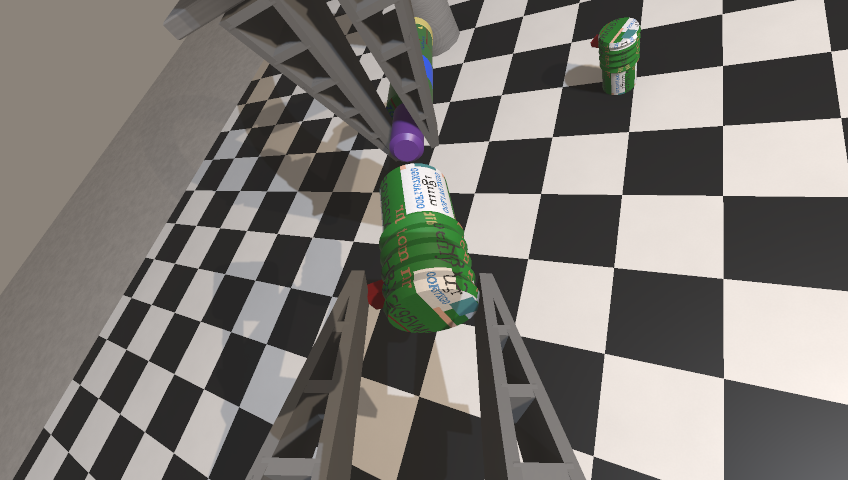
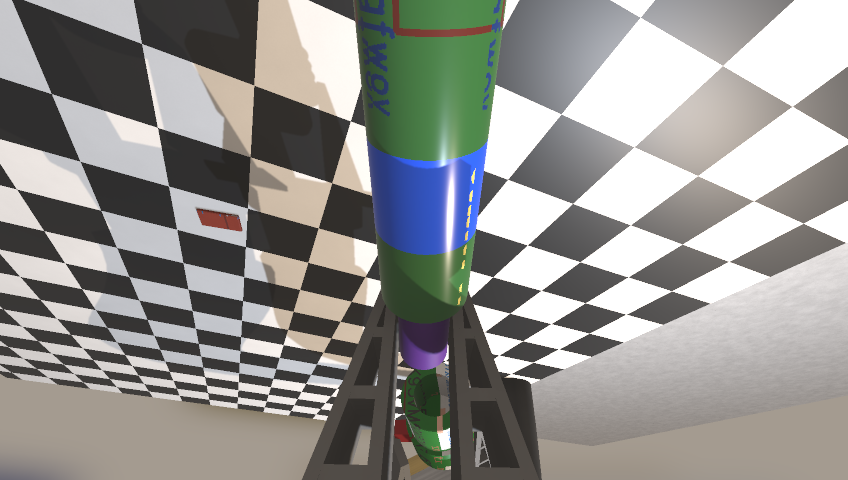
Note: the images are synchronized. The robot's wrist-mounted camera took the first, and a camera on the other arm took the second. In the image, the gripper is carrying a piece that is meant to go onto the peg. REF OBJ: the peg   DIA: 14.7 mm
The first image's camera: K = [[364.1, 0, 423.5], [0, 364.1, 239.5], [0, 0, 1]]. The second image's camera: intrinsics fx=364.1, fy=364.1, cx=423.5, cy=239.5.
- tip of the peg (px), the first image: (406, 150)
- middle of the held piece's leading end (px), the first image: (413, 189)
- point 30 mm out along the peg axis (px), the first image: (402, 199)
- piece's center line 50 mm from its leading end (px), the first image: (433, 311)
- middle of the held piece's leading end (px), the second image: (434, 394)
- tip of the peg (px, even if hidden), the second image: (423, 351)
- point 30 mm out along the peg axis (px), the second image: (422, 397)
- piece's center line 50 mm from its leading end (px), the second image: (443, 436)
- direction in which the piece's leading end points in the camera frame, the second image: [-0.10, -0.69, -0.72]
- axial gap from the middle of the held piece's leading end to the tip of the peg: 26.9 mm
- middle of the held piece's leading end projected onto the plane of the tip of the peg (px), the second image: (437, 352)
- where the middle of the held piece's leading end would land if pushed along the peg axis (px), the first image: (415, 147)
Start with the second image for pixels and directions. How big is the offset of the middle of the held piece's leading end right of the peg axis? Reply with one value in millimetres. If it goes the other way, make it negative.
4.4
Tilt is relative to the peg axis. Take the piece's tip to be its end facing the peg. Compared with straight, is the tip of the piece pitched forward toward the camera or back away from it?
The tip is pitched forward toward the camera.
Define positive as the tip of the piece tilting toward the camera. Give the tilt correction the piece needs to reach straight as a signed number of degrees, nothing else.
-6
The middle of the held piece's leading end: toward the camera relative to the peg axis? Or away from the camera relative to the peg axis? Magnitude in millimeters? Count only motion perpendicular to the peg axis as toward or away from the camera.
toward, 0.1 mm
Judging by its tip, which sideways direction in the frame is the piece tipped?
Left
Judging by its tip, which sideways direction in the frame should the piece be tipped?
Right
